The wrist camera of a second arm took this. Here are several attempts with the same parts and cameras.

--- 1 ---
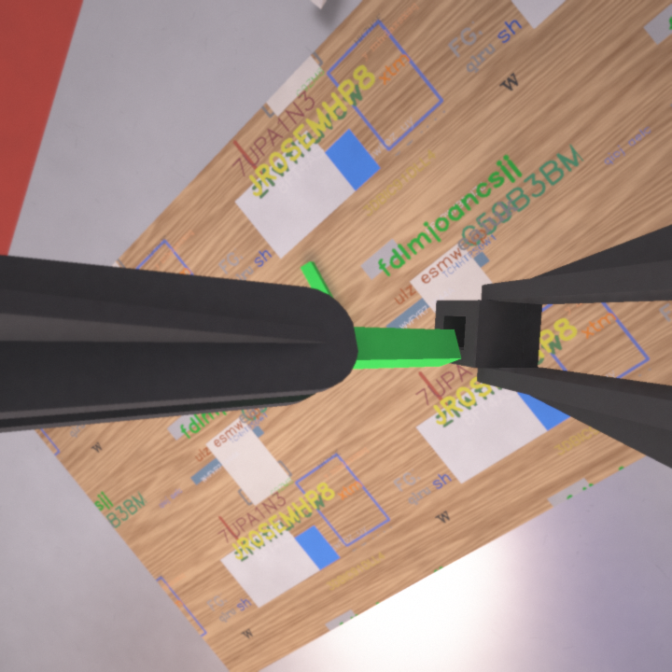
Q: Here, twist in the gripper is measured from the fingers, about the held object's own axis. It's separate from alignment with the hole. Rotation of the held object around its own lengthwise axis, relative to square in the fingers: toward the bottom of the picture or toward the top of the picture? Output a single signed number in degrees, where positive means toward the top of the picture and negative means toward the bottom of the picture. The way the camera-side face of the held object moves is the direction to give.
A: 0
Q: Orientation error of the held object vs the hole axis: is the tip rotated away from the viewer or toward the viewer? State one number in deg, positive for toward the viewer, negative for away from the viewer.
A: -7
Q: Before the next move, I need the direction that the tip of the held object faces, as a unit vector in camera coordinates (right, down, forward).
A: [0.85, 0.01, 0.52]

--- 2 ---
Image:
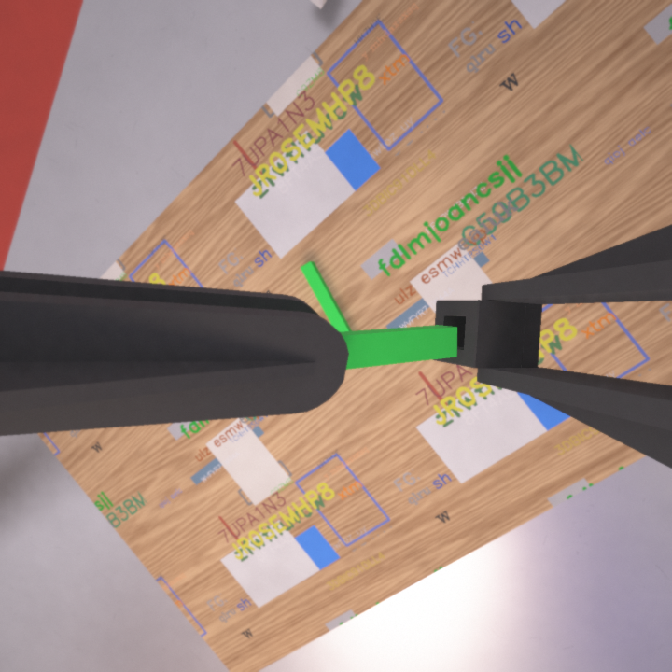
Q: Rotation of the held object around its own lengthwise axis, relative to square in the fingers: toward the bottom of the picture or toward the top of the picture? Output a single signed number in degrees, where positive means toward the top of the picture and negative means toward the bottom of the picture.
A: 15
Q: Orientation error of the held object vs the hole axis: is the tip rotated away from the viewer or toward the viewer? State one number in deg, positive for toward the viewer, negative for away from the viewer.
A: -1
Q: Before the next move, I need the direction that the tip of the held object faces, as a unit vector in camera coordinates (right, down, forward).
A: [0.90, -0.07, 0.43]

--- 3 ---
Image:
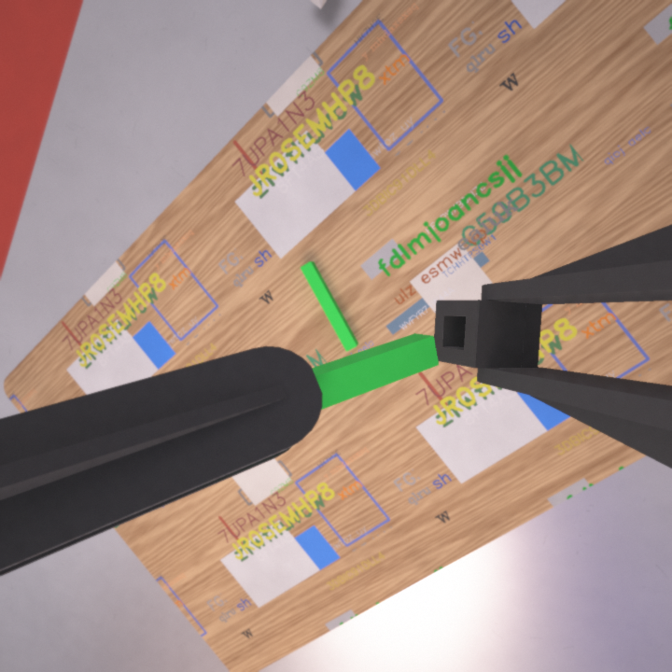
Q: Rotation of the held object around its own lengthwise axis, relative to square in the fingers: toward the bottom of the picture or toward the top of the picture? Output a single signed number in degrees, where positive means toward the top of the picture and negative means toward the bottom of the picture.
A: -28
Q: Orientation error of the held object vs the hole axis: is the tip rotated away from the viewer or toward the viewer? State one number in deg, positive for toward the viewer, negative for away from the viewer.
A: 1
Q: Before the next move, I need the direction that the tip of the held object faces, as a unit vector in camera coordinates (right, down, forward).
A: [0.88, -0.27, 0.39]

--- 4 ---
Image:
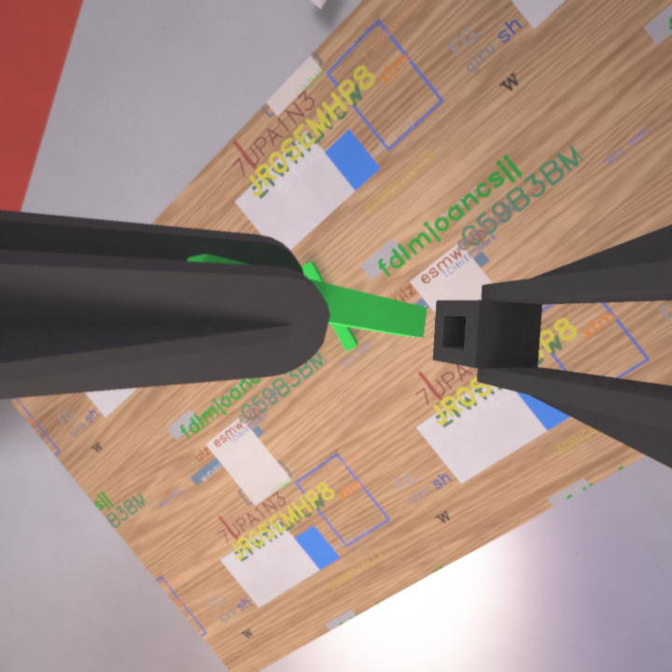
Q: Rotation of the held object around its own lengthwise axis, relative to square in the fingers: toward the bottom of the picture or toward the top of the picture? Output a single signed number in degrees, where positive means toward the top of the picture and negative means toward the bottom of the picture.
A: 31
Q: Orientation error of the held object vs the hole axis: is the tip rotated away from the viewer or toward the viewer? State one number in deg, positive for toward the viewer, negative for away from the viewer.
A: -15
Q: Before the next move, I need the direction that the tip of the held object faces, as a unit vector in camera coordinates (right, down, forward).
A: [0.76, 0.11, 0.64]

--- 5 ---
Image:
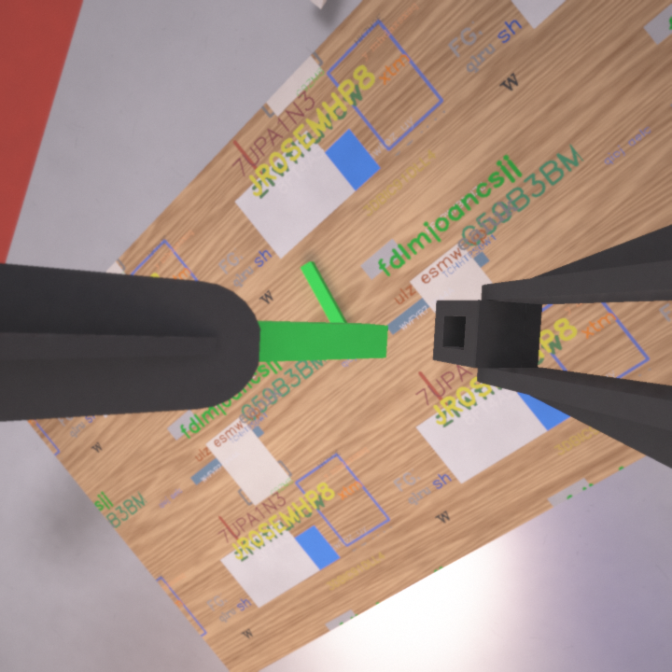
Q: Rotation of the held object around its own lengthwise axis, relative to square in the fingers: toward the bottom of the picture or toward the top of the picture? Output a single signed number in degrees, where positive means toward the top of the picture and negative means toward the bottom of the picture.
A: 0
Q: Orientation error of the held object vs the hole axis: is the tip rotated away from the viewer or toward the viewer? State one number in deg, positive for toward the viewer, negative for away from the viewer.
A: -10
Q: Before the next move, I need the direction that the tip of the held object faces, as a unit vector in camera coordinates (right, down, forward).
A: [0.82, 0.00, 0.57]

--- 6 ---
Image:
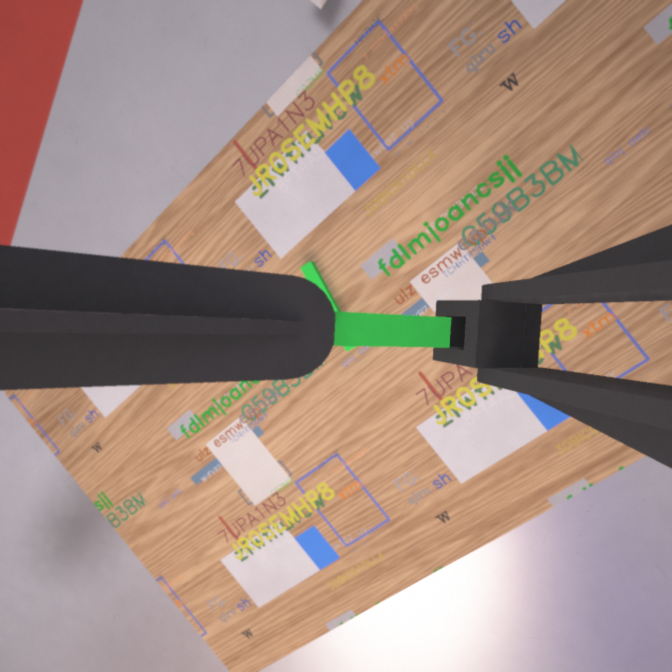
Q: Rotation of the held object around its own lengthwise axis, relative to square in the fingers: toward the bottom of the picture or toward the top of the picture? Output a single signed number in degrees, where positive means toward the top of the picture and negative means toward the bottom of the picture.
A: 0
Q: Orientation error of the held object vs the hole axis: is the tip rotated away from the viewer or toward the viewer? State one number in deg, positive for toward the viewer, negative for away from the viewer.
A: 0
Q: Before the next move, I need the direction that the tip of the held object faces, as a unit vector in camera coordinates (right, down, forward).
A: [0.91, 0.02, 0.42]

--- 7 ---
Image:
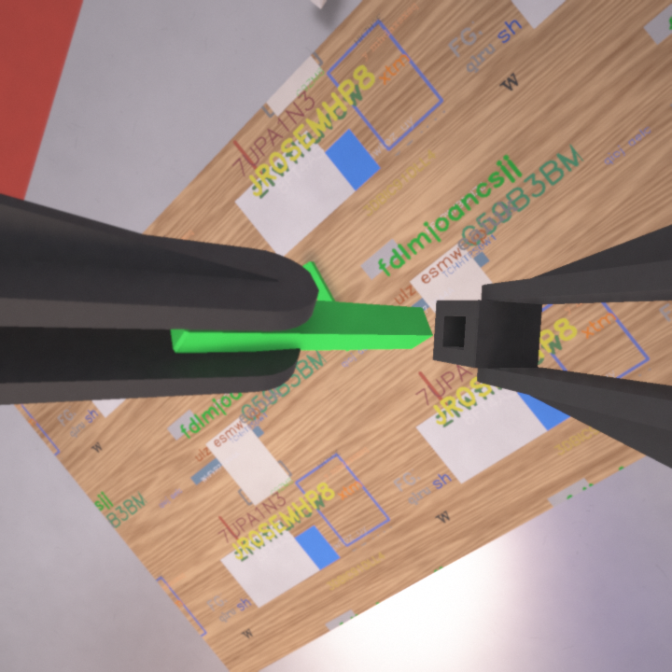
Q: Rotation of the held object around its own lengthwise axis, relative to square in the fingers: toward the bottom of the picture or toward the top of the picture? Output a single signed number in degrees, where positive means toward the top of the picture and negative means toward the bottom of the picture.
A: -25
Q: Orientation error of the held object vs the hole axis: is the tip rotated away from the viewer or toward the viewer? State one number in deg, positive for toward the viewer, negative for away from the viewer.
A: -12
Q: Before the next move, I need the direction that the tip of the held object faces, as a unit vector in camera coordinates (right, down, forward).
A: [0.80, 0.01, 0.60]

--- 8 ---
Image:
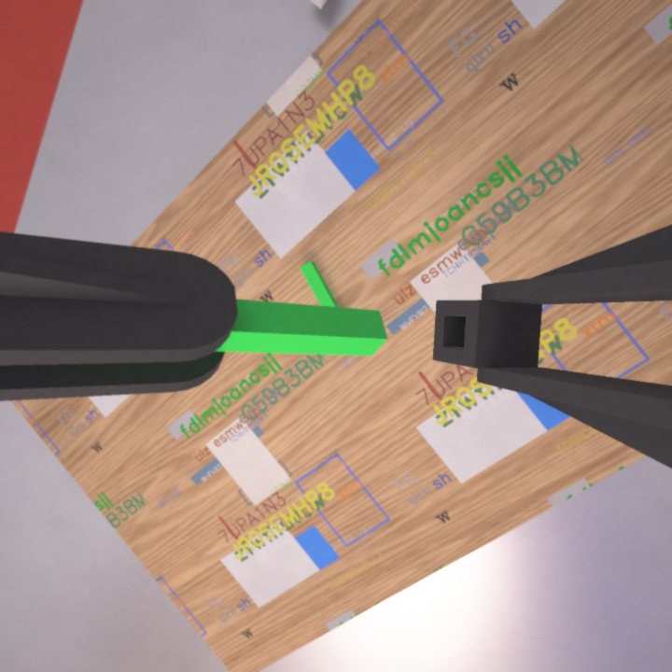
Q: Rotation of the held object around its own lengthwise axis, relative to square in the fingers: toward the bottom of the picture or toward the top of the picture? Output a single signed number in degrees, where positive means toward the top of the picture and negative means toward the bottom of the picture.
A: 0
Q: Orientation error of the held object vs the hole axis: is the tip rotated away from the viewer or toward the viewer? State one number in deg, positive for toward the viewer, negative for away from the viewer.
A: -1
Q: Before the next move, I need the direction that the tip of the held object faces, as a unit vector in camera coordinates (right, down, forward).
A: [0.90, 0.04, 0.43]
